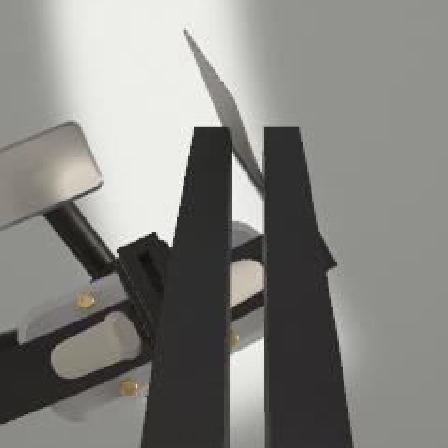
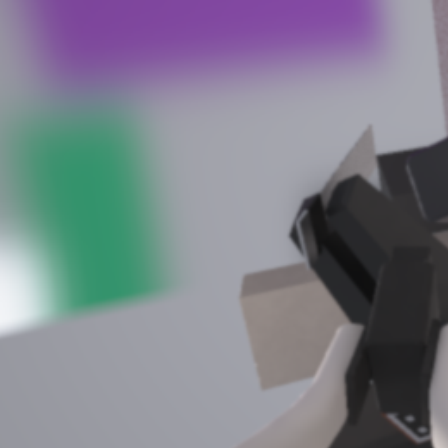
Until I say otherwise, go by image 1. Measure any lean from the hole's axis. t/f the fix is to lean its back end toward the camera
false
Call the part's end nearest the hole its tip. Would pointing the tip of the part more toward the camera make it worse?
No
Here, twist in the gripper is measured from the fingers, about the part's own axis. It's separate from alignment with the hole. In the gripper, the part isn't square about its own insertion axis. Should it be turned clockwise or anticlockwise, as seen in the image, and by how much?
clockwise, 30°
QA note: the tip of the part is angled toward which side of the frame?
Right
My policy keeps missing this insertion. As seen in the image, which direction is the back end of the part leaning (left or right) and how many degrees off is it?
Left, 10 degrees
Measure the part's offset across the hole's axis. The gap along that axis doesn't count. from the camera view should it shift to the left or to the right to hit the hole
to the left
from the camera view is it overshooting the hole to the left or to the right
to the right
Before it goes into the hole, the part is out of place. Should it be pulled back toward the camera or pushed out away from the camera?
Pulled back
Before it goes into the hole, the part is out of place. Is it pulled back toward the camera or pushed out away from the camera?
Pushed out
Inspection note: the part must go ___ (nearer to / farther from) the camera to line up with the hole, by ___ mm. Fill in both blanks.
Nearer to, 16.0 mm
